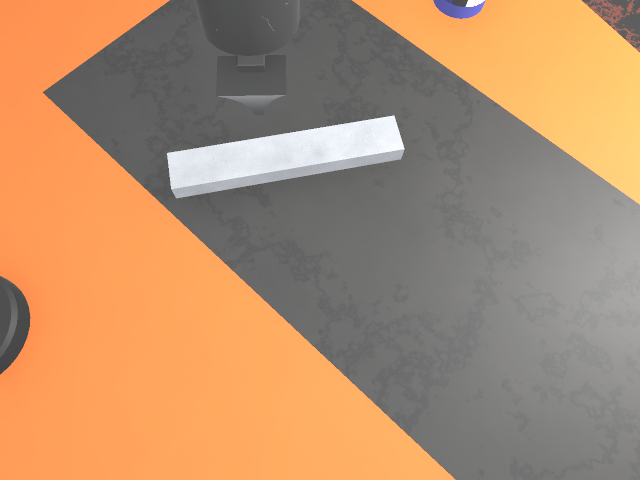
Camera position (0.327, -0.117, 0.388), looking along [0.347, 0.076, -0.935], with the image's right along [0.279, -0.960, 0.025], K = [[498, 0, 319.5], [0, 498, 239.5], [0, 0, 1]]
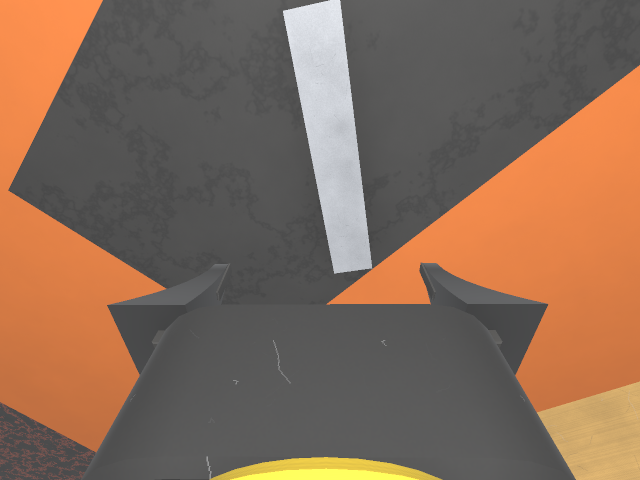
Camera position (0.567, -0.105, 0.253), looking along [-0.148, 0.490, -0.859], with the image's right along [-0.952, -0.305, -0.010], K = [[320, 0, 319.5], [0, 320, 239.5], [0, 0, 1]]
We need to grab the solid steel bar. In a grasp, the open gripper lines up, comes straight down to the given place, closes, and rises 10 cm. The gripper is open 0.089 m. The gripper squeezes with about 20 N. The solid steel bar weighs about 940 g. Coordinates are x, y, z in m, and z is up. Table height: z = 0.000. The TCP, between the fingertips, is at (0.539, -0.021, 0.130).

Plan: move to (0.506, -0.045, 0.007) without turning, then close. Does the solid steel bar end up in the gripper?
No.
